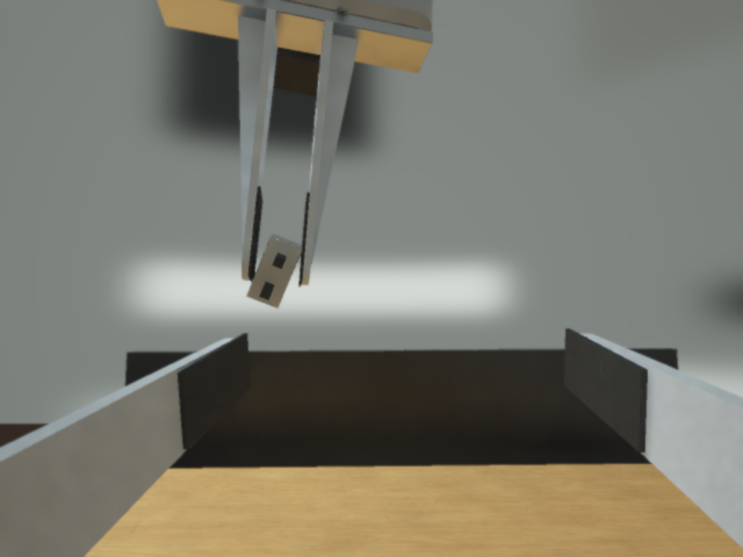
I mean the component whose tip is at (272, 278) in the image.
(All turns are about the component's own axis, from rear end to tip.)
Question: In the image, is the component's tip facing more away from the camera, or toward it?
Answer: toward
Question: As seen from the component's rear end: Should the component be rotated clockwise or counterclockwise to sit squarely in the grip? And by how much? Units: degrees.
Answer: clockwise, 17°
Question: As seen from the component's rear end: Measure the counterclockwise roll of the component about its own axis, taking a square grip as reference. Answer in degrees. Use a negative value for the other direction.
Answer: 17
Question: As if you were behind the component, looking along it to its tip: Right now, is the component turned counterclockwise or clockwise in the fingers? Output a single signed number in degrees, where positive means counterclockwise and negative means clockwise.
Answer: 17
